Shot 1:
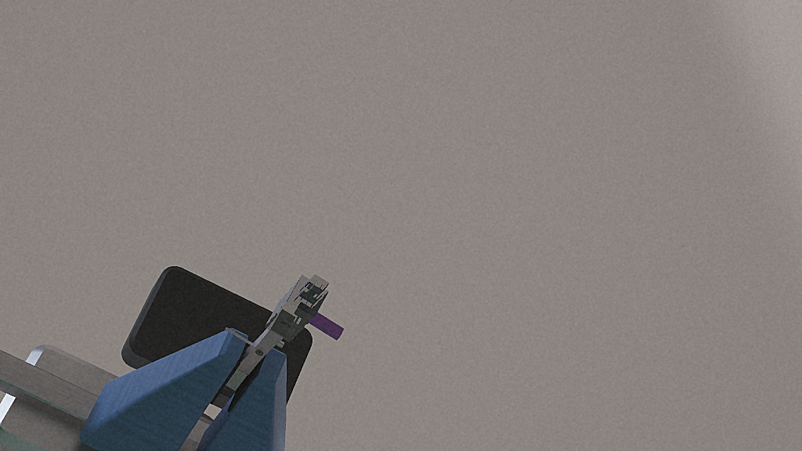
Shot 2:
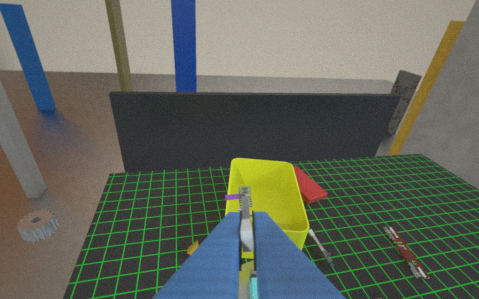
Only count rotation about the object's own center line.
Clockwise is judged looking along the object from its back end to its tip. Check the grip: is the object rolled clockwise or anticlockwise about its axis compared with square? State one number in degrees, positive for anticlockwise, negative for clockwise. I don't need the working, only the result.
+5
